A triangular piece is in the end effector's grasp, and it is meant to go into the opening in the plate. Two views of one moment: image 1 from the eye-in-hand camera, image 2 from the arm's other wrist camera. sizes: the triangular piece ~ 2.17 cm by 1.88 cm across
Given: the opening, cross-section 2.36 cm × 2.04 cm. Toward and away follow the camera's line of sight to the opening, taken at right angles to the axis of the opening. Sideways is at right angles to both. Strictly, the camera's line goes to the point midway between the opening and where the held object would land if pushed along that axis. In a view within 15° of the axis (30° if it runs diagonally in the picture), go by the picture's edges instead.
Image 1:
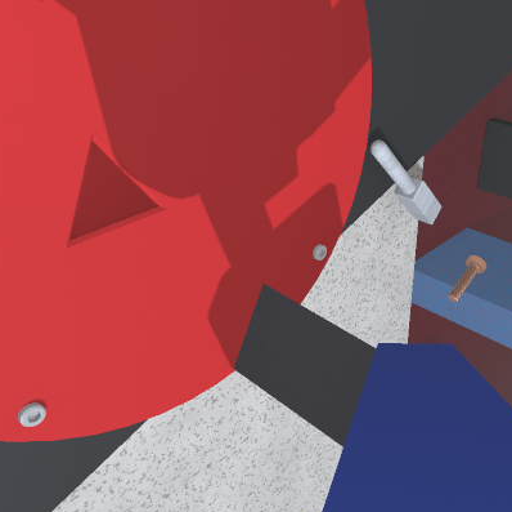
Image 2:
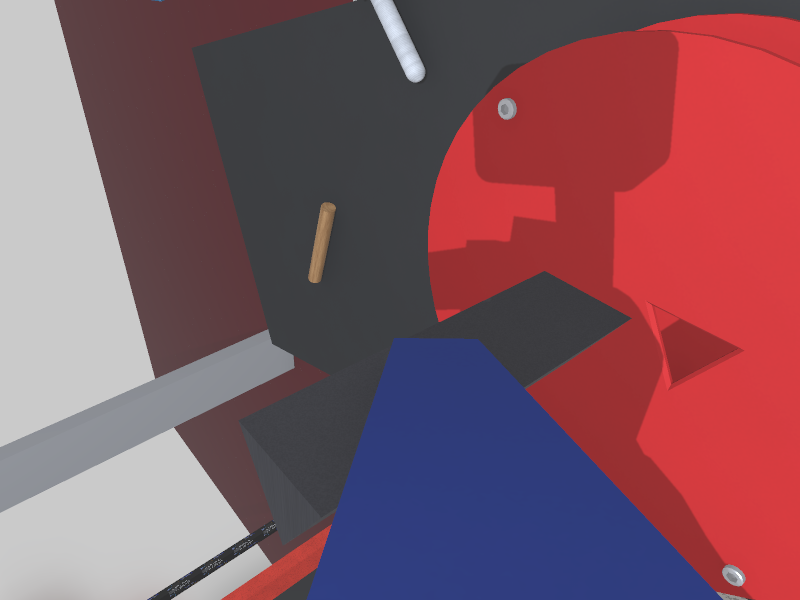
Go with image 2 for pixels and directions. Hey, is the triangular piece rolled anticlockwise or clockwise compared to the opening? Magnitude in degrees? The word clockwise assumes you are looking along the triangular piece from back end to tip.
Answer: 0.9° clockwise

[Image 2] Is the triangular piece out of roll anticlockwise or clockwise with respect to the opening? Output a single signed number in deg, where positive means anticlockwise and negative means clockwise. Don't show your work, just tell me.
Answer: -0.9

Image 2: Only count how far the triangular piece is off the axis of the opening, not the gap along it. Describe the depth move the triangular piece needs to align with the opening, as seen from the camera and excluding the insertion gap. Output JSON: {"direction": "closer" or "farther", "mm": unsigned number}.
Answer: {"direction": "farther", "mm": 16.6}

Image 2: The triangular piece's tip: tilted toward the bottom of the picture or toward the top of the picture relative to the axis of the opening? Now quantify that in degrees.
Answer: 0.8° down

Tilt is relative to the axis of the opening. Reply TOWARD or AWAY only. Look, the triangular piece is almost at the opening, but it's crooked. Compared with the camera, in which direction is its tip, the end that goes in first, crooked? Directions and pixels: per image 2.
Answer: AWAY

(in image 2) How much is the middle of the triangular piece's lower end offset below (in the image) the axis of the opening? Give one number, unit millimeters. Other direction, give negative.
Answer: -19.3

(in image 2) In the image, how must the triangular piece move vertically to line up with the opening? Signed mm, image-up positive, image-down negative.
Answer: -19.3 mm

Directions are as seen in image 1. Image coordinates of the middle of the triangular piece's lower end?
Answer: [266, 326]

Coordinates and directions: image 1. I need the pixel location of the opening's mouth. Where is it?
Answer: [111, 197]

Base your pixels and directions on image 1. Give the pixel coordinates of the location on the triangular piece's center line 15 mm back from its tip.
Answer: [312, 354]

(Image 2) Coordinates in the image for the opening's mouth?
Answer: [683, 347]

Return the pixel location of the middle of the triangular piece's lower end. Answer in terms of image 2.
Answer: [579, 317]

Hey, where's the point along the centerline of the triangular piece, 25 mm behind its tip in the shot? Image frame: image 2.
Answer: [501, 363]

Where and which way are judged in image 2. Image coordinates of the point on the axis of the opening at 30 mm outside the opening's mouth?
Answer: [618, 398]

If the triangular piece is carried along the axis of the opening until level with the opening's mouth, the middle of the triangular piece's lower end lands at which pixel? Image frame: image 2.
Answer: [677, 256]

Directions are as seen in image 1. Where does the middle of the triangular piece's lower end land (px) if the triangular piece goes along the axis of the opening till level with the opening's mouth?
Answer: [165, 267]

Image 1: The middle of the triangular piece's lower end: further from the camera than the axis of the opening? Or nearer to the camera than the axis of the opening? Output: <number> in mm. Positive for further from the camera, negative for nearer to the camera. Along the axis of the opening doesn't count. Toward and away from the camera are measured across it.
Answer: 23.9

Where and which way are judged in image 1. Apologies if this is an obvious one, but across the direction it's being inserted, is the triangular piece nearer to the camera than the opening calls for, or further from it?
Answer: further
